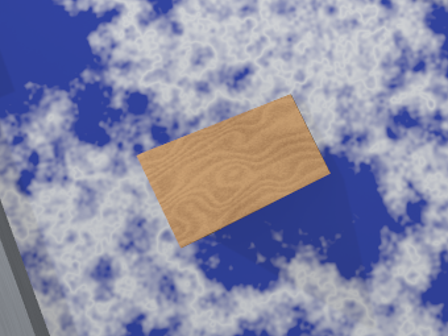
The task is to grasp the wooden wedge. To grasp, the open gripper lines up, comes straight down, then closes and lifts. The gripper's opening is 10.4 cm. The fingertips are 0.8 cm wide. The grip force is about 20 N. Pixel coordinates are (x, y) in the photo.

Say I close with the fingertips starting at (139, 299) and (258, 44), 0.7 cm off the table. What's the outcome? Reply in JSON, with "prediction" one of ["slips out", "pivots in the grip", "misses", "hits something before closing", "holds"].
{"prediction": "slips out"}
